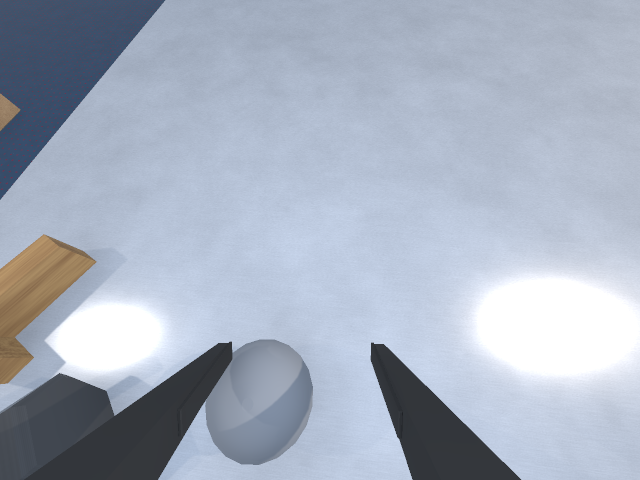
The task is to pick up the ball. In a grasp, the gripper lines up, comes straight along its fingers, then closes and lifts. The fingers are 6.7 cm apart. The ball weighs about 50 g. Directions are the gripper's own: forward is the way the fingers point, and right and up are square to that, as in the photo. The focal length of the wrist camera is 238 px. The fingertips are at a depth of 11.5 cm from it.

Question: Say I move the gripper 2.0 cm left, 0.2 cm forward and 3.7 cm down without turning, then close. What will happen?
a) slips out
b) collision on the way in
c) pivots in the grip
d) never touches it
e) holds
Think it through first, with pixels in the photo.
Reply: Open fingertips: [196, 417] and [328, 419]
Their height above the table: 3.0 cm
Way in: clear.
The fingers overlap it by 2.0 cm from their tips.
Width at the pads: 5.0 cm
Once gripped, the pads press on it about 20° from head-on.
Weight: about 50 g
Center of mass: [262, 394]
The pads can hold that.
Answer: e

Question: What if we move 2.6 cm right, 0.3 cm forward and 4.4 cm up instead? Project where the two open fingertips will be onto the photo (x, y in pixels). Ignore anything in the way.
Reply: [285, 260] and [424, 260]

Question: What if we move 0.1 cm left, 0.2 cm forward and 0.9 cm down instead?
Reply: [233, 365] and [367, 366]

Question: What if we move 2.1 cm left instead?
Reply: [190, 349] and [328, 350]

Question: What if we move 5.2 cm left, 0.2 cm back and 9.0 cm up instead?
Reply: [111, 160] and [259, 160]

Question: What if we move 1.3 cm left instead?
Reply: [206, 350] and [343, 350]

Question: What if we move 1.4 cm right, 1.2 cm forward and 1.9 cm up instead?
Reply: [265, 303] and [392, 303]
